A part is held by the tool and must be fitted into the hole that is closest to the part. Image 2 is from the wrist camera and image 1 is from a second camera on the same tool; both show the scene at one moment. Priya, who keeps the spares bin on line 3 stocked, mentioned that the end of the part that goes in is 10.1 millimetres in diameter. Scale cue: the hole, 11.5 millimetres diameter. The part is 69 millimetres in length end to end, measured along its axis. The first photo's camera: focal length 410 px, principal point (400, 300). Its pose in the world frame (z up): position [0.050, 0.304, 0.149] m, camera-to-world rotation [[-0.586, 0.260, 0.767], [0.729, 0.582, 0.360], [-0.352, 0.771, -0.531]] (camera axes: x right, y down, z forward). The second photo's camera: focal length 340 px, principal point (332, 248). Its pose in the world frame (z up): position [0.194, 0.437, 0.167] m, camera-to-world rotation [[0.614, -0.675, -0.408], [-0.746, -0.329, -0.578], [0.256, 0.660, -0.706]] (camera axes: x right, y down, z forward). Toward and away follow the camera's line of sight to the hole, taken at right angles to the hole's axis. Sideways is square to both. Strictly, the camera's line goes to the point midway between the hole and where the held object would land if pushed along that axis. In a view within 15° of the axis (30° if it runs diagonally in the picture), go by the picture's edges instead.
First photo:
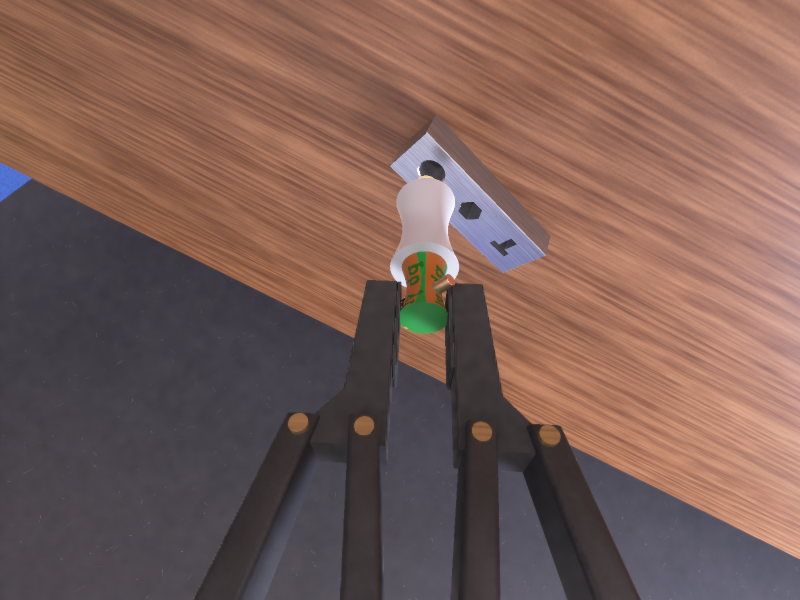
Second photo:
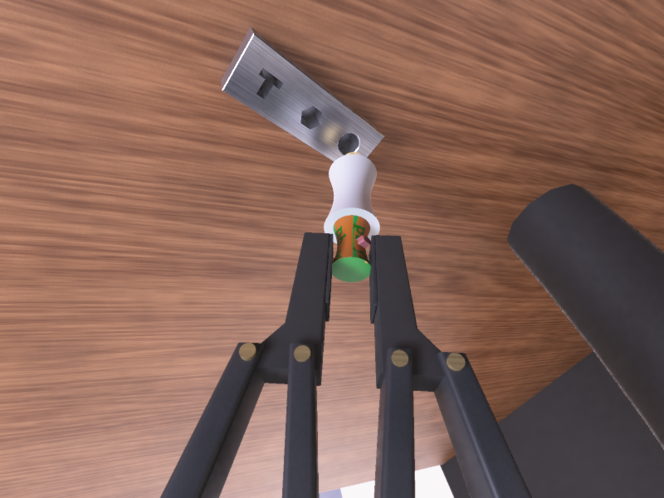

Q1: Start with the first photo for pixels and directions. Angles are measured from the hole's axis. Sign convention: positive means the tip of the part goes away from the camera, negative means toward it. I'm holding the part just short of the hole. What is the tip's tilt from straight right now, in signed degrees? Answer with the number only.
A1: 12
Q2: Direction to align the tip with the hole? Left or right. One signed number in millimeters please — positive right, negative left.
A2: -0.5
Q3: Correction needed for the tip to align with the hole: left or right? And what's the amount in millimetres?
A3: 0.5 mm left
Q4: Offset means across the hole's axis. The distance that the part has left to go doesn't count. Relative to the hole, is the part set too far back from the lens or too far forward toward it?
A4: Too far forward toward the lens, 3.0 mm.
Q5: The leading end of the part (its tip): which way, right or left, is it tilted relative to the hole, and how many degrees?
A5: Left, 15°
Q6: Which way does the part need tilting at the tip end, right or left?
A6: Right
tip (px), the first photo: (425, 185)
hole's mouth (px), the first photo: (431, 172)
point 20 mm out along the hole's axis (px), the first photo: (415, 202)
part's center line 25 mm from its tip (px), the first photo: (425, 224)
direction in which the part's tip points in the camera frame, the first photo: [0.05, -0.76, 0.65]
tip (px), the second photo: (352, 160)
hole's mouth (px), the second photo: (348, 144)
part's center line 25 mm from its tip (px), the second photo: (352, 192)
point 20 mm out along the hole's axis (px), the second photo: (361, 162)
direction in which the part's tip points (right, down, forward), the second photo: [0.05, -0.76, 0.65]
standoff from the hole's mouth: 12.0 mm
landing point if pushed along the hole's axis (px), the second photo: (346, 149)
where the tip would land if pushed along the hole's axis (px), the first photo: (434, 168)
